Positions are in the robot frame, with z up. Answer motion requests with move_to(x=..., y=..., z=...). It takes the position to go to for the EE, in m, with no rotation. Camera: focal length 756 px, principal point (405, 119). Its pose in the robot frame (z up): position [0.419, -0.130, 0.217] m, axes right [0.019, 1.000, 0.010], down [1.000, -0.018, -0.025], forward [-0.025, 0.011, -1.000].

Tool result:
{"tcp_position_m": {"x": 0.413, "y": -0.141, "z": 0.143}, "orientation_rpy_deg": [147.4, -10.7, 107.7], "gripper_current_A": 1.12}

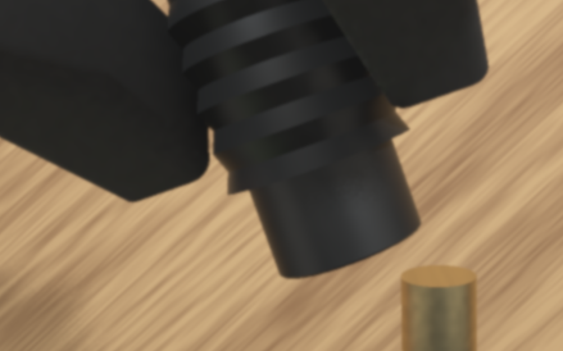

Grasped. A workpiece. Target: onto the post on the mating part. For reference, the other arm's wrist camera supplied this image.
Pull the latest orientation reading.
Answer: [147.4, -10.7, 107.7]
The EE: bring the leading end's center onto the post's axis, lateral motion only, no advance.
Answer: move_to(x=0.412, y=-0.132, z=0.137)
